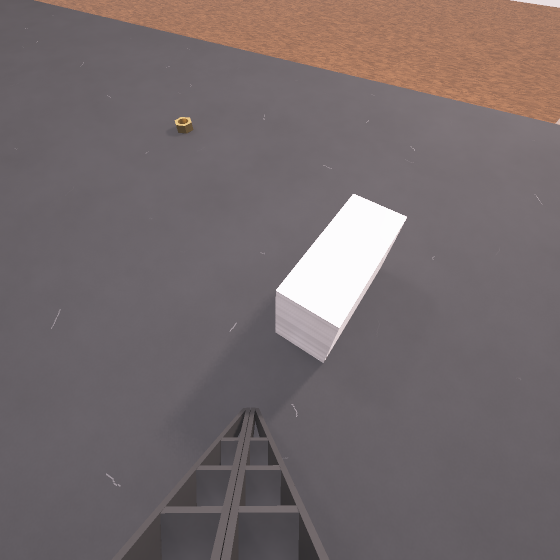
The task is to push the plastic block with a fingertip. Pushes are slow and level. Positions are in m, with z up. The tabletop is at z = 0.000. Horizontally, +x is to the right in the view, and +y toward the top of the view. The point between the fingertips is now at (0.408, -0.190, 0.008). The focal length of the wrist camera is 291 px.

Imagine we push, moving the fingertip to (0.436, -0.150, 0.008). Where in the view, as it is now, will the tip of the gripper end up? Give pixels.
(311, 322)

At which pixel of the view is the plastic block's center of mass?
(338, 277)

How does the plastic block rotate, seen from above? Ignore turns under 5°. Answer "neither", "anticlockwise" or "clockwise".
neither

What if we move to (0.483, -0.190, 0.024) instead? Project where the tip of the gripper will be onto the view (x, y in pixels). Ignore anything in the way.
(449, 406)

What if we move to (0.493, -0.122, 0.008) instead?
(412, 277)

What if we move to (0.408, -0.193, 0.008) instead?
(250, 420)
